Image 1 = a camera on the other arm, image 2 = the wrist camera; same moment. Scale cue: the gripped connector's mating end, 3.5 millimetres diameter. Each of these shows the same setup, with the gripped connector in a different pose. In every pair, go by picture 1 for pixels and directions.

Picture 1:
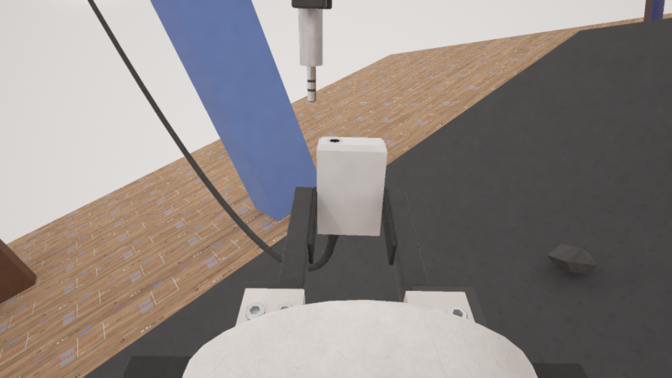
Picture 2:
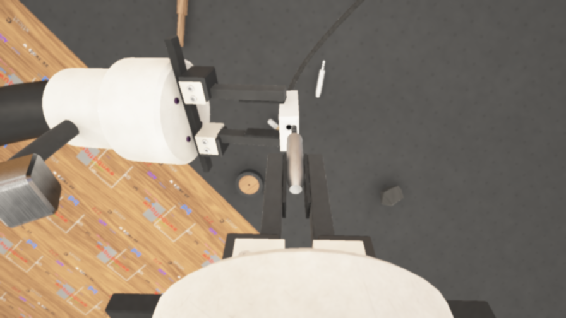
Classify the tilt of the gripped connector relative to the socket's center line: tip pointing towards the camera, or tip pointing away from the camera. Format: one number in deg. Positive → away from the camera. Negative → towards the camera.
0

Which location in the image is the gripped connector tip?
(311, 101)

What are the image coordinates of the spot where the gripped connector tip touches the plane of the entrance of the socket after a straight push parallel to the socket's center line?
(312, 137)

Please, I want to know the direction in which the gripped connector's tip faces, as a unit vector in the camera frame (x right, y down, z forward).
[-0.02, 0.88, 0.47]

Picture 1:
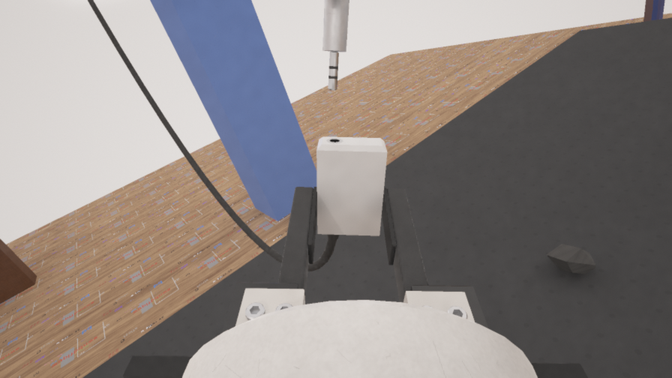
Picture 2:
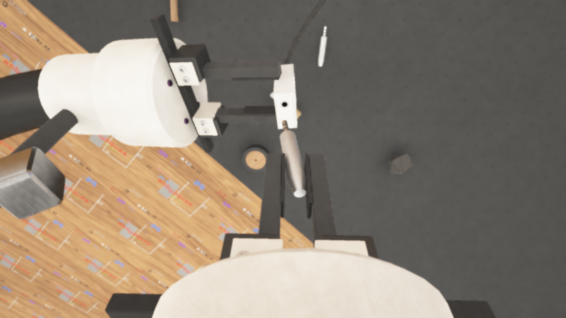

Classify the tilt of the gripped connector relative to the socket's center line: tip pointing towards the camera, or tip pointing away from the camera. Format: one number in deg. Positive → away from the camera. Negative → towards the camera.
-8

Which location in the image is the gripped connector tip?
(332, 90)

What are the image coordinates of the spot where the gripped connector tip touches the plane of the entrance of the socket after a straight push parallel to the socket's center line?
(331, 140)

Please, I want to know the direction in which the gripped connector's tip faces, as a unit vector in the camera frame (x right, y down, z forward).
[-0.06, 0.94, 0.34]

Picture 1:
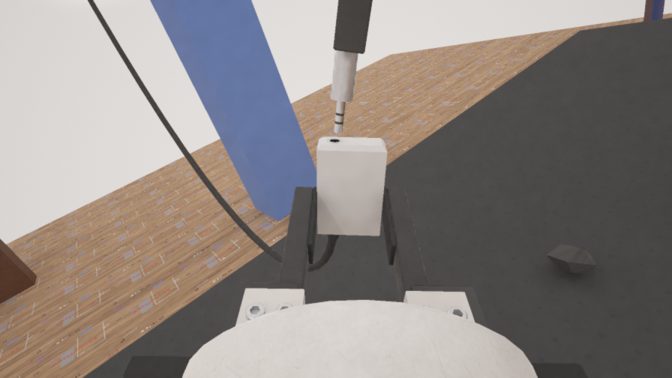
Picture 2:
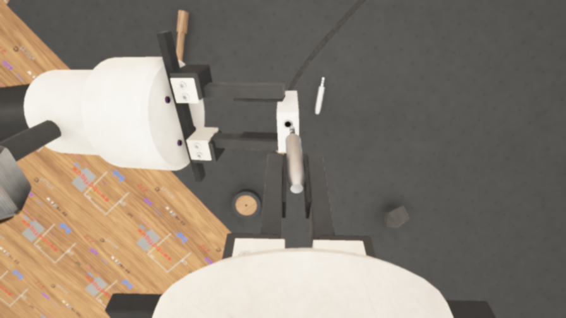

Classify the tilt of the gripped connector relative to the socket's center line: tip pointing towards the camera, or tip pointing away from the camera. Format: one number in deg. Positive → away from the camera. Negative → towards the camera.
-1

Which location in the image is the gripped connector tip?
(337, 133)

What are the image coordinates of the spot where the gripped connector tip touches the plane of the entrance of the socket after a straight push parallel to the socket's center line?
(337, 138)

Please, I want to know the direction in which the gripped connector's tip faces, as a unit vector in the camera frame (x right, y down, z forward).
[-0.10, 0.89, 0.44]

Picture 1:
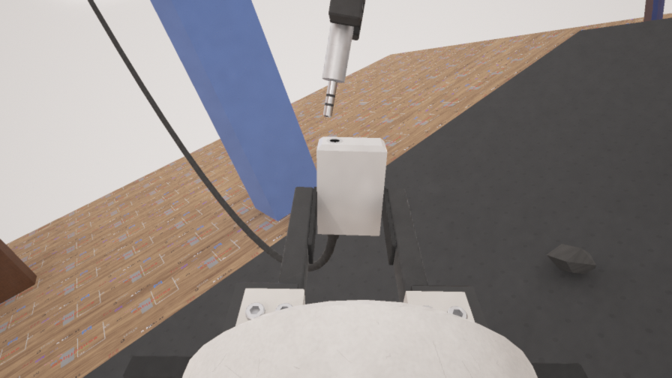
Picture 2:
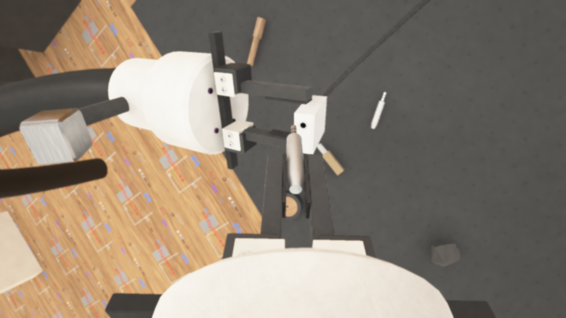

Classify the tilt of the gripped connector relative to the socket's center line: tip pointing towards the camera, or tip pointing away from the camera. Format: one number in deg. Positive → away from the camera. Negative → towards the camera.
-17

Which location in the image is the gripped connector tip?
(327, 117)

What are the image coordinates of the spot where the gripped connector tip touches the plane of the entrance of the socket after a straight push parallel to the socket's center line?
(327, 143)

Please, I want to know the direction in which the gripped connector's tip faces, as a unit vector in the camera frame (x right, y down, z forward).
[-0.17, 0.97, 0.18]
